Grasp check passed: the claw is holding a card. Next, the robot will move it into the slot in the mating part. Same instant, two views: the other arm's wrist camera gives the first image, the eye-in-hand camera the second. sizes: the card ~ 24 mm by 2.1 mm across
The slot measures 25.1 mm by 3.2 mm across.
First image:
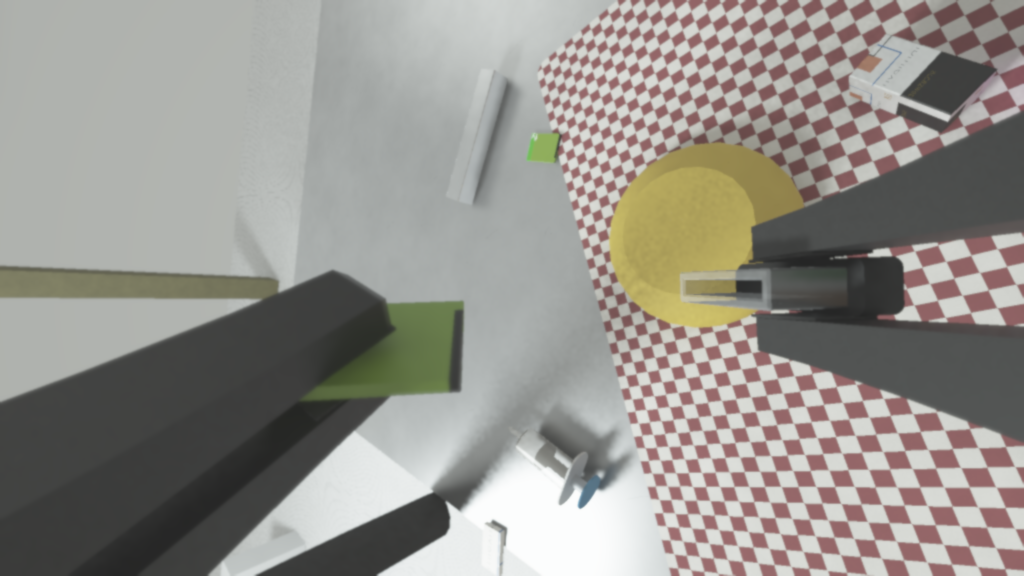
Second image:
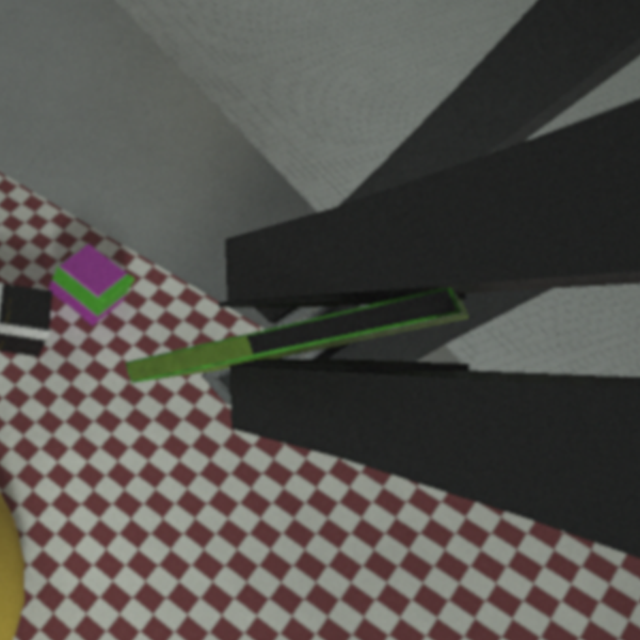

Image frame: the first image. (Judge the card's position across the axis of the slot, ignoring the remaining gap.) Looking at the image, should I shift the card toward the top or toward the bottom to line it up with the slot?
Shift it toward the top of the image.
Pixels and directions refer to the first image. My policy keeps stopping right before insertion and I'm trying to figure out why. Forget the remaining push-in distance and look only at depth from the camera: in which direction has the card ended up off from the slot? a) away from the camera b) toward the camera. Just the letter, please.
b
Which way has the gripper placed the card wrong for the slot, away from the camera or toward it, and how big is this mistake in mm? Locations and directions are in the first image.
Toward the camera, 9.2 mm.
